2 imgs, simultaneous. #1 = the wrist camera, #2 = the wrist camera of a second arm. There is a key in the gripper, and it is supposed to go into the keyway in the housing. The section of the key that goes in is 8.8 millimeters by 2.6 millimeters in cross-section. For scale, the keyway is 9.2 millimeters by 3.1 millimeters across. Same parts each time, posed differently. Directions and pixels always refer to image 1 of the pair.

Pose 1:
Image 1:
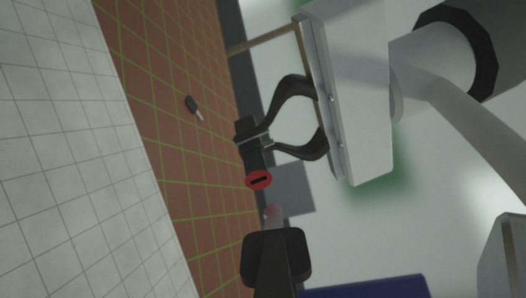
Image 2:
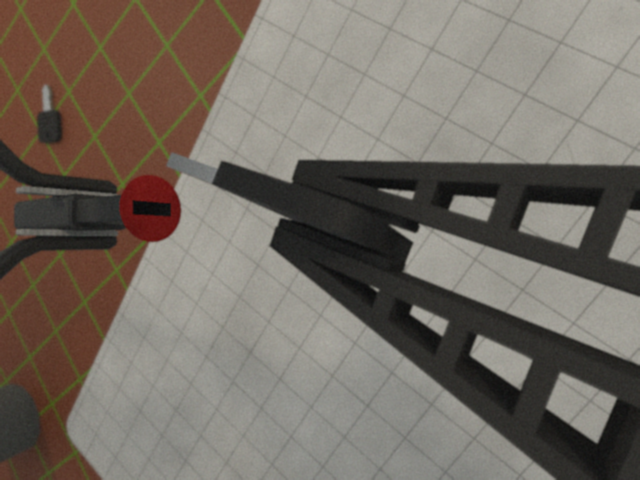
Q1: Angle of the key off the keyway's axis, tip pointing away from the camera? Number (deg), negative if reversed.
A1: 18
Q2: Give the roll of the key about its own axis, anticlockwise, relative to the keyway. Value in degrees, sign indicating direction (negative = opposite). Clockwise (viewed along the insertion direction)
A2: -12
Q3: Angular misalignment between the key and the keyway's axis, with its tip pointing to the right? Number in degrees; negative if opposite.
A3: 7
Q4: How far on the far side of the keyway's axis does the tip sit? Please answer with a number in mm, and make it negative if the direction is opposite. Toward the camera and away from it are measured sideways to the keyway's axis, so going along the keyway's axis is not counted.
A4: 7.7

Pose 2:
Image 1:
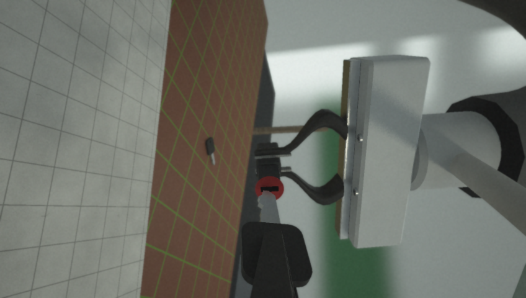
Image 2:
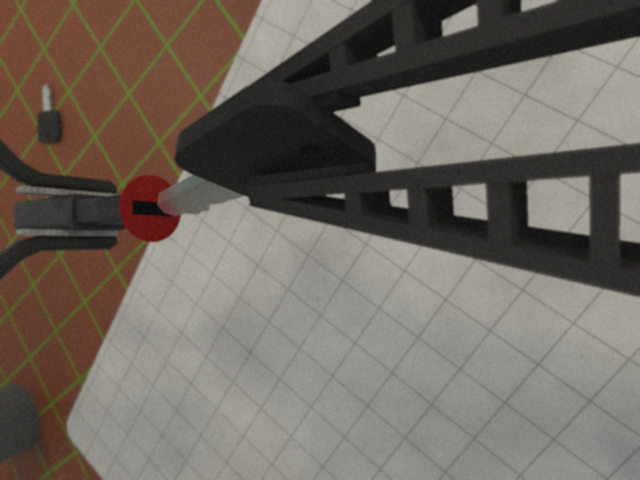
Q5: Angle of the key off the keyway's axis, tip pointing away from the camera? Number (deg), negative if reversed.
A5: -11
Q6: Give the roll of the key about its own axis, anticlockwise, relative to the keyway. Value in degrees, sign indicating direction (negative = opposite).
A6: -15
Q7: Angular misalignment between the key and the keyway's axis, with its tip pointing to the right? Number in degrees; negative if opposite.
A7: -5
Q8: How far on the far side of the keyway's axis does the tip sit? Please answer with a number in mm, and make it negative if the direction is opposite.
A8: 0.1

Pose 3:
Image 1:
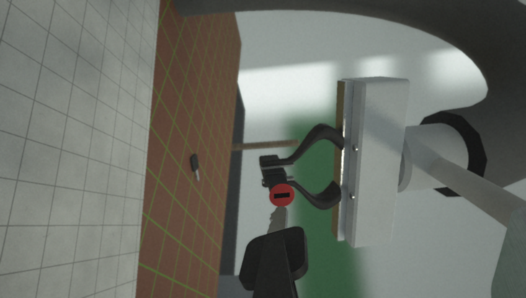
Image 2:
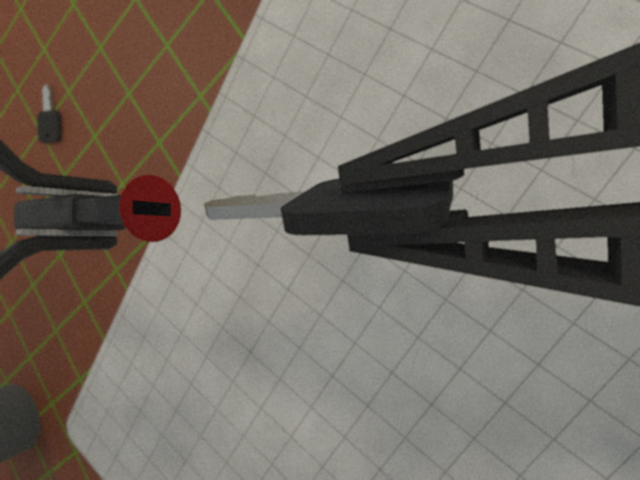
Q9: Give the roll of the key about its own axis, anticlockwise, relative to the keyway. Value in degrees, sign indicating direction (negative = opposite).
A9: 20
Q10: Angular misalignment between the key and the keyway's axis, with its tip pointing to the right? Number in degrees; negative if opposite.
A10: 13
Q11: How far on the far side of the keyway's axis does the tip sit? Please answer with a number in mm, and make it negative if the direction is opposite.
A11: -1.2

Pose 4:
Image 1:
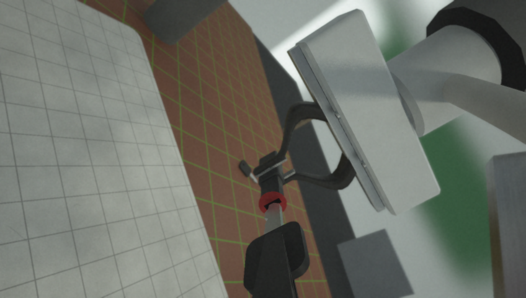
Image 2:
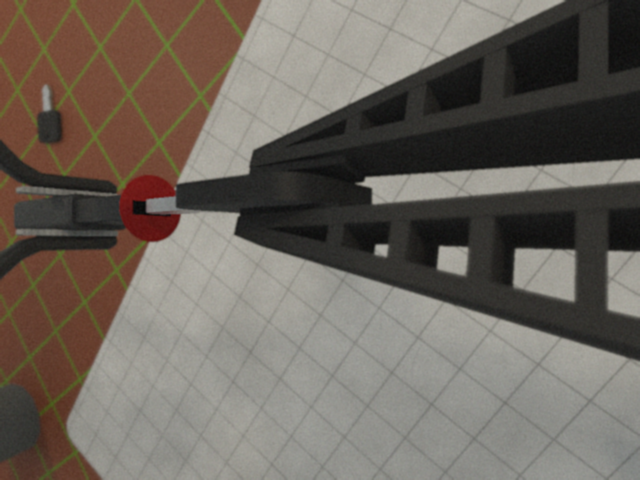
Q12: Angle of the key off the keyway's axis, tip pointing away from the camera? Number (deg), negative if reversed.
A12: 0
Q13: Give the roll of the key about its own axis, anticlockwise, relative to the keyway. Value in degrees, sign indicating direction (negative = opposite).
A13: 0
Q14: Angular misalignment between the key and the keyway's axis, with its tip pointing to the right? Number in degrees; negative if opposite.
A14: 0
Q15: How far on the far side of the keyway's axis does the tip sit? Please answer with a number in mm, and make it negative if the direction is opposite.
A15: 0.1

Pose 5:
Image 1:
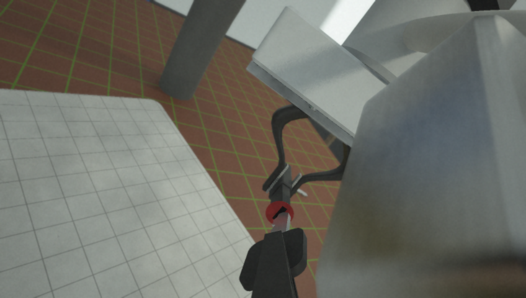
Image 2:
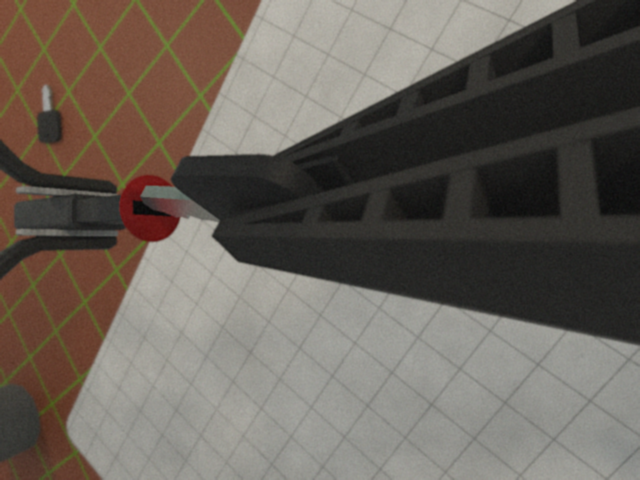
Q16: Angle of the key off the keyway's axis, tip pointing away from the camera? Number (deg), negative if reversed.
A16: 4
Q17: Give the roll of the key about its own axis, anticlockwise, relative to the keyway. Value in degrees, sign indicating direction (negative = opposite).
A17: -27
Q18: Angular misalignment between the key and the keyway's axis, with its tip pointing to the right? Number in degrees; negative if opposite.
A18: 5
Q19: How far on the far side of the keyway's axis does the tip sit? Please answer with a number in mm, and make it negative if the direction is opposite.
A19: 0.6

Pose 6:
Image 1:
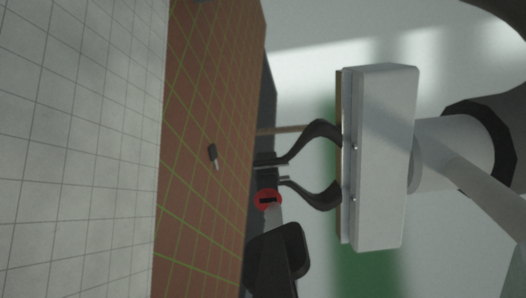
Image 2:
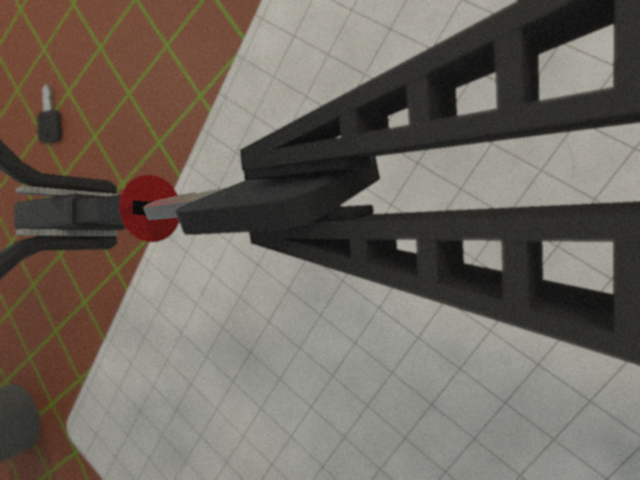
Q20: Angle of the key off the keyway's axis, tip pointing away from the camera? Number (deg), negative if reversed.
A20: -1
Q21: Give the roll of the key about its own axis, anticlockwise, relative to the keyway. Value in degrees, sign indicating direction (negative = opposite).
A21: 22
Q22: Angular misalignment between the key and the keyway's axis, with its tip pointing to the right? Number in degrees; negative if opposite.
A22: 0
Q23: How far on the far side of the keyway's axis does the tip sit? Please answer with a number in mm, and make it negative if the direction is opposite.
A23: -0.2
